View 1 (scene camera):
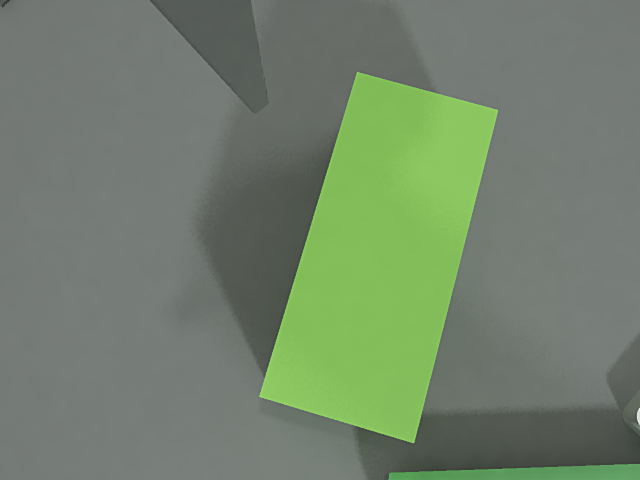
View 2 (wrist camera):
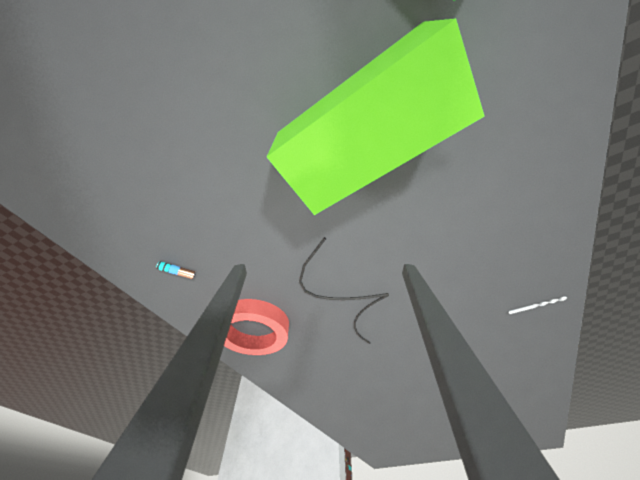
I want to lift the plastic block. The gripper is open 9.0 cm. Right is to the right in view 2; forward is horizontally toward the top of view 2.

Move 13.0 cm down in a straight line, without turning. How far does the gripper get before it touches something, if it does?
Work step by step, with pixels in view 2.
Path of the gripper's tip: (324, 268) to (323, 173)
Height above the table: 13.8 cm to 0.8 cm
Nothing is in the way.
Answer: All the way
